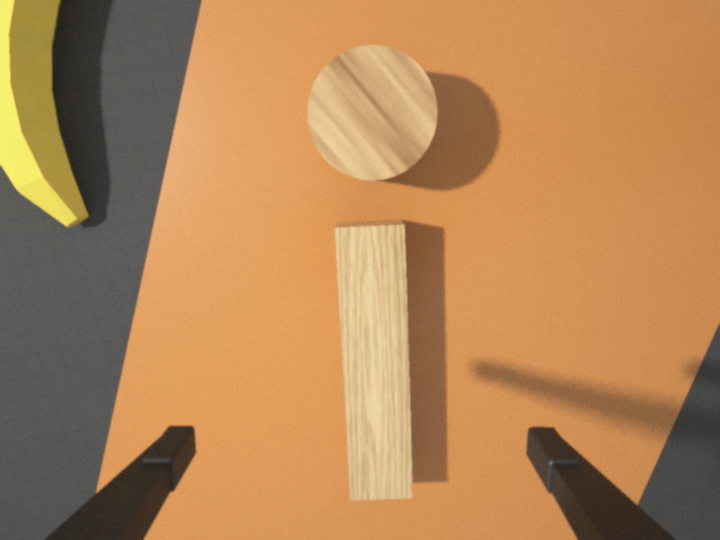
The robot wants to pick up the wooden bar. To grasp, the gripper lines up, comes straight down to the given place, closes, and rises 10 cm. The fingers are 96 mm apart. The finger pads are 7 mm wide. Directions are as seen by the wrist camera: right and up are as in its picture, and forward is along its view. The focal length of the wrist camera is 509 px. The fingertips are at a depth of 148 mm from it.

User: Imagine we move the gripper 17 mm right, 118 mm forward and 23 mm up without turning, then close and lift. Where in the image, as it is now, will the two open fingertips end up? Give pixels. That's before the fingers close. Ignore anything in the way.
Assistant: [301, 320] and [485, 320]

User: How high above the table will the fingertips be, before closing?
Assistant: 7 mm

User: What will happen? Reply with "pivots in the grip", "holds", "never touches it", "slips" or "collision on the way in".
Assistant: holds

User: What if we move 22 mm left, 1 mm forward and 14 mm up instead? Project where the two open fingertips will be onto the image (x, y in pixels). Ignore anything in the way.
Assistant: [123, 390] and [451, 391]

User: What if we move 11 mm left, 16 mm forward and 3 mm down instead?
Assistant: [176, 432] and [474, 433]
